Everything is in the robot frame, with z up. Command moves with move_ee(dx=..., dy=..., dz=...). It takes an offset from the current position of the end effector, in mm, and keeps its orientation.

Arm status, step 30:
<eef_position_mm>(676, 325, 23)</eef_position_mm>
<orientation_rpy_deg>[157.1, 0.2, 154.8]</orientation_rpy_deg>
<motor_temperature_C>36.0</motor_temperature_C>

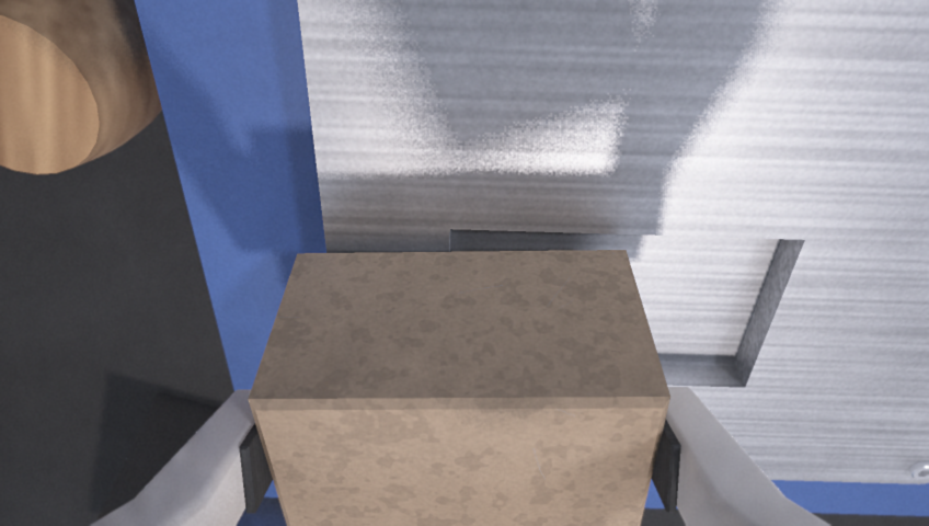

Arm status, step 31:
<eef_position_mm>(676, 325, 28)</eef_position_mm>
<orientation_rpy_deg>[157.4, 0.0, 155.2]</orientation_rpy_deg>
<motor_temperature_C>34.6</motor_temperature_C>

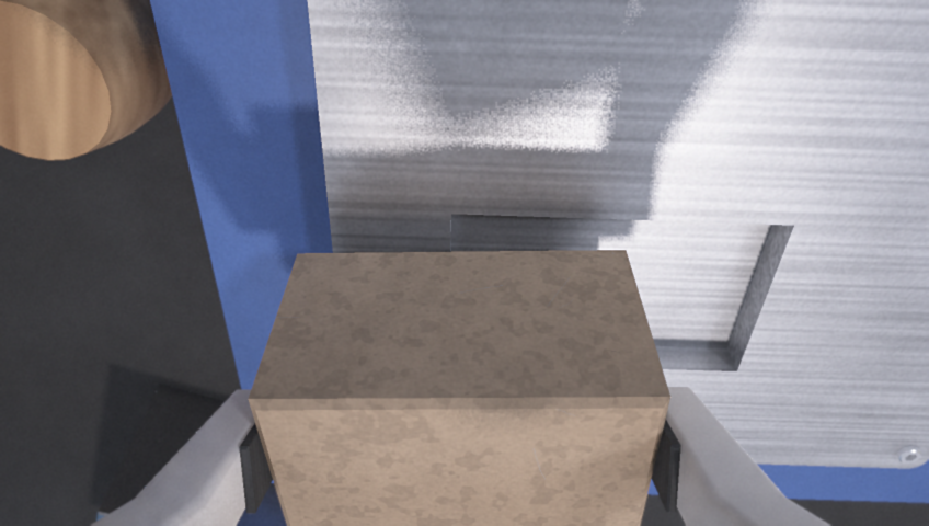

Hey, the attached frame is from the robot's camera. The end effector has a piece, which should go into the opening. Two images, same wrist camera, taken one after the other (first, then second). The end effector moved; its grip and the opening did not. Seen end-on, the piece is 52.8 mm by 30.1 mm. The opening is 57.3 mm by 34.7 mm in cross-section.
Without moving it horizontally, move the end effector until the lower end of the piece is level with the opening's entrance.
move_ee(dx=0, dy=0, dz=-6)
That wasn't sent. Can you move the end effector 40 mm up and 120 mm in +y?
move_ee(dx=0, dy=120, dz=40)
